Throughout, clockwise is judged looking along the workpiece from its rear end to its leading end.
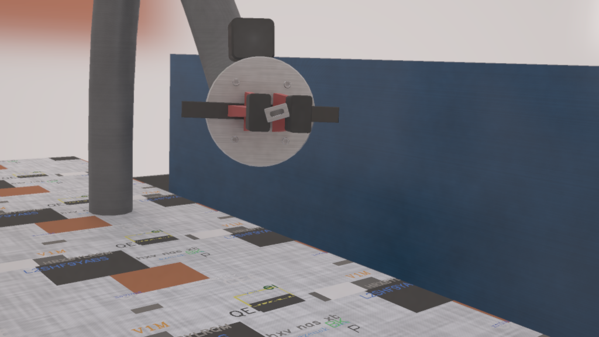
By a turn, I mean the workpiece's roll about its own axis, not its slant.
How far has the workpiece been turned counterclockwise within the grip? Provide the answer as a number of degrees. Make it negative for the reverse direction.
-17.7
